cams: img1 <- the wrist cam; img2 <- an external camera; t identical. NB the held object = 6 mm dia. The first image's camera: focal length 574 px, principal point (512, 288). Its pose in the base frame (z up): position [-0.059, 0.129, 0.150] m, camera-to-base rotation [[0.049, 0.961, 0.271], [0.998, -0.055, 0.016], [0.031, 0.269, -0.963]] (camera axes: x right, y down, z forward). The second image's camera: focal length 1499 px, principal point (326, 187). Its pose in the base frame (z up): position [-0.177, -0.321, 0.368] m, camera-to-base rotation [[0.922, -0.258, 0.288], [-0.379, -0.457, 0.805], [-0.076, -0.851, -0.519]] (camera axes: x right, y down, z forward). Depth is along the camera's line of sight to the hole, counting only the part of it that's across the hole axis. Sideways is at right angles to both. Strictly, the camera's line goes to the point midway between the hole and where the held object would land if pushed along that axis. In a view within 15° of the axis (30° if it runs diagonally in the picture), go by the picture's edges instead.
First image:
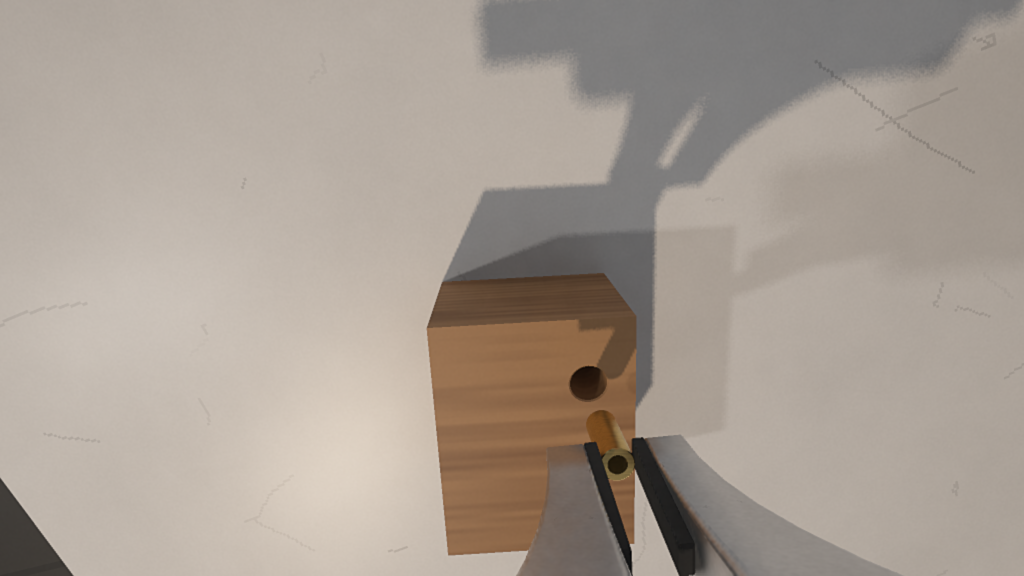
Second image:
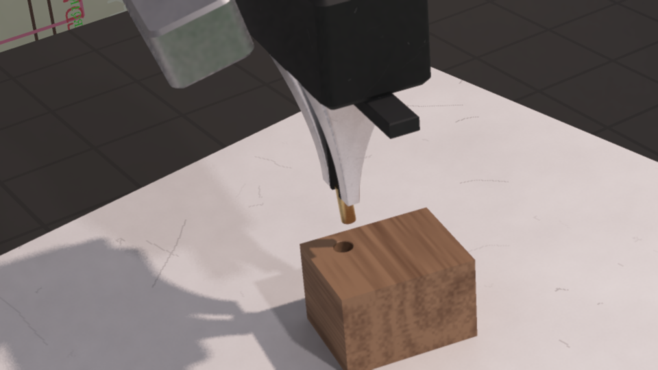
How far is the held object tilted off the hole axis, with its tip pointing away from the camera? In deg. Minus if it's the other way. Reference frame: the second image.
2.3

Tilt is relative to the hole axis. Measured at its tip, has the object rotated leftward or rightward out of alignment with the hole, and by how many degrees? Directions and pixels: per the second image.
Rightward, 4.8°

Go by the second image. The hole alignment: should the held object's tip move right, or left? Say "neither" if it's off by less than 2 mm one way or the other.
left

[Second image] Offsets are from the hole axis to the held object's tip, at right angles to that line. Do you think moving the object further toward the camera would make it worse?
No

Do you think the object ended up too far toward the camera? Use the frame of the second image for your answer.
No
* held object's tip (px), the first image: (601, 424)
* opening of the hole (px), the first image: (588, 383)
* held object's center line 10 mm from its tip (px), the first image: (610, 447)
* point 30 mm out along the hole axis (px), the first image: (617, 462)
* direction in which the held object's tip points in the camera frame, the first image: [-0.02, -0.18, 0.98]
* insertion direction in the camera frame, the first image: [-0.03, -0.27, 0.96]
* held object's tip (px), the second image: (348, 219)
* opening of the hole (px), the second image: (342, 246)
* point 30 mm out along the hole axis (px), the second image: (337, 182)
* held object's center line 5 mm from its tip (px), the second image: (346, 209)
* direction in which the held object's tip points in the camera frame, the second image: [0.16, 0.82, 0.55]
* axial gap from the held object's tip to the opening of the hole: 11.2 mm
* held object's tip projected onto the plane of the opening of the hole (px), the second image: (350, 243)
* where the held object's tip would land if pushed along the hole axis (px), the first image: (591, 398)
